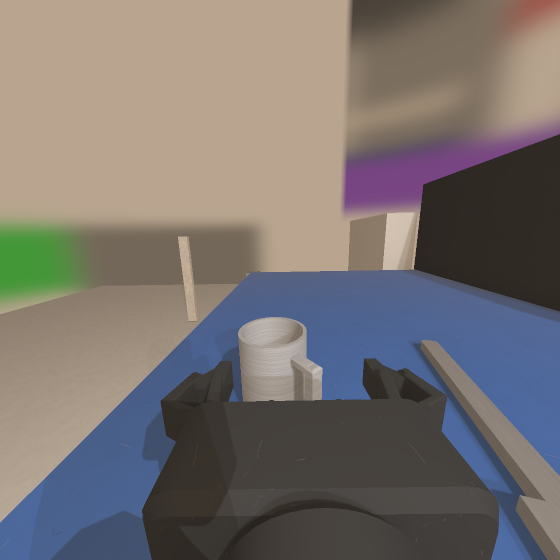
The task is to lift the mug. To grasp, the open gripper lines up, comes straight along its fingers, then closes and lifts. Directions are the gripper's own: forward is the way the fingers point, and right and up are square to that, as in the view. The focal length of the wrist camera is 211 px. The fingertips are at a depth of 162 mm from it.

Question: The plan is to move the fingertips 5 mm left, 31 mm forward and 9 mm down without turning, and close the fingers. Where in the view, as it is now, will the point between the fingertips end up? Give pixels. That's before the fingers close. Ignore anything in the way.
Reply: [290, 359]

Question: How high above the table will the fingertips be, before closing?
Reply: 77 mm

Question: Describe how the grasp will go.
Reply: It's held firmly, and lifts cleanly.

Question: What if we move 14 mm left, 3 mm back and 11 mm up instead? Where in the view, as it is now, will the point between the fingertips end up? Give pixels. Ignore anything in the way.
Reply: [279, 361]

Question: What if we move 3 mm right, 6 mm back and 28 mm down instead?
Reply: [303, 408]

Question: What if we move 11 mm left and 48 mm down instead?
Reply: [284, 425]

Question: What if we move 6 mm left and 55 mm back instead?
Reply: [294, 442]

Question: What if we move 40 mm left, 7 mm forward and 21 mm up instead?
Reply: [246, 343]

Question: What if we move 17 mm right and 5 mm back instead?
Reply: [320, 376]

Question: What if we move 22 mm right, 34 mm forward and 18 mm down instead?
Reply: [318, 366]

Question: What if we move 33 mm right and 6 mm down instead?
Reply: [340, 379]
